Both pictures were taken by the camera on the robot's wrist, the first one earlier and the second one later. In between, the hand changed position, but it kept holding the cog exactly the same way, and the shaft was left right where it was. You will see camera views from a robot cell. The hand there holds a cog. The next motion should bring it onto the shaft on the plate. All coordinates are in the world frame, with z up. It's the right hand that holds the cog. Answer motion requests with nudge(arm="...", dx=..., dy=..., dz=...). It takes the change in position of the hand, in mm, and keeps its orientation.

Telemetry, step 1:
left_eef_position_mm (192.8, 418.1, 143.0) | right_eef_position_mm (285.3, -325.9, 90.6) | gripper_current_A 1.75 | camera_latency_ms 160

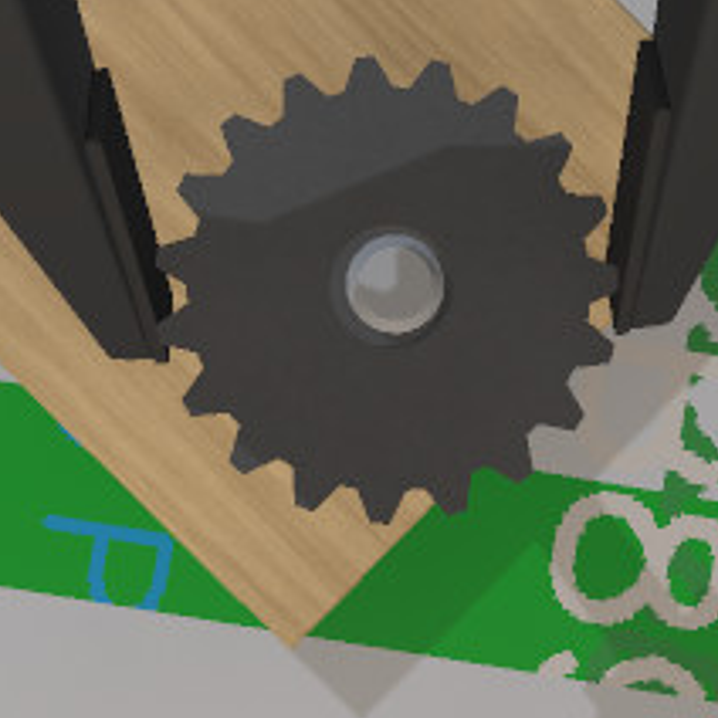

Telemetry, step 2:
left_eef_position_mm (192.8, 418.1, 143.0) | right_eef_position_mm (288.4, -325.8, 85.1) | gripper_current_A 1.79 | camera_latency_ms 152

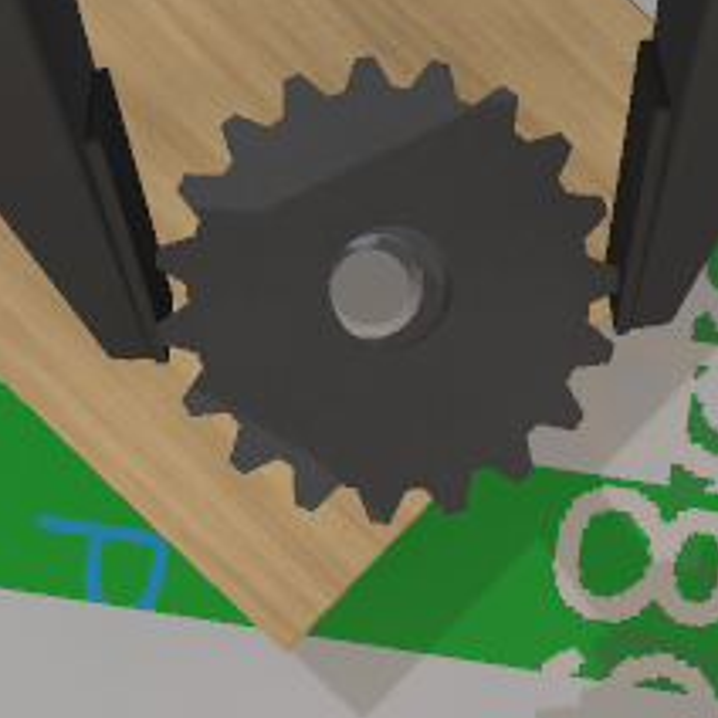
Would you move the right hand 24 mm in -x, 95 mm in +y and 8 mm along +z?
nudge(arm="right", dx=-24.0, dy=95.0, dz=8.0)
